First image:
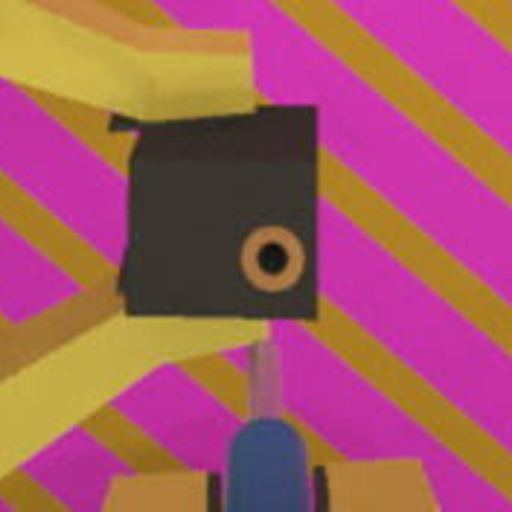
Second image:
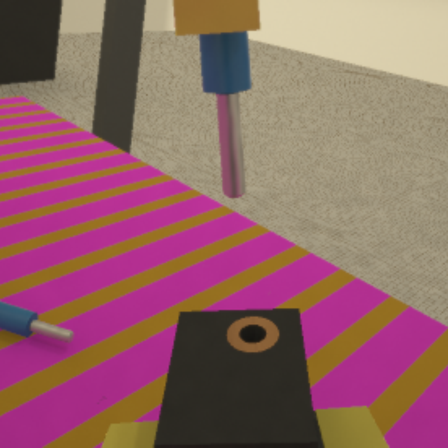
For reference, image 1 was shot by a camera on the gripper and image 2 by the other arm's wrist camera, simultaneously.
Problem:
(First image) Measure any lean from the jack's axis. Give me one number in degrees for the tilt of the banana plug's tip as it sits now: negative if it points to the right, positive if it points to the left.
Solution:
+4°

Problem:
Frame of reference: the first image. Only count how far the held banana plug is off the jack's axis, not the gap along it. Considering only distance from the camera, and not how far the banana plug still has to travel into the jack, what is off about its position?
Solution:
It is too close to the camera

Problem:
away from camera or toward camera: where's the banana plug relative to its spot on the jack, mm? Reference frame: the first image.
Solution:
toward camera, 2 mm

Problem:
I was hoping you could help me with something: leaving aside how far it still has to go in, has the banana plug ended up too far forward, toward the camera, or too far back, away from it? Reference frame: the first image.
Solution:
forward
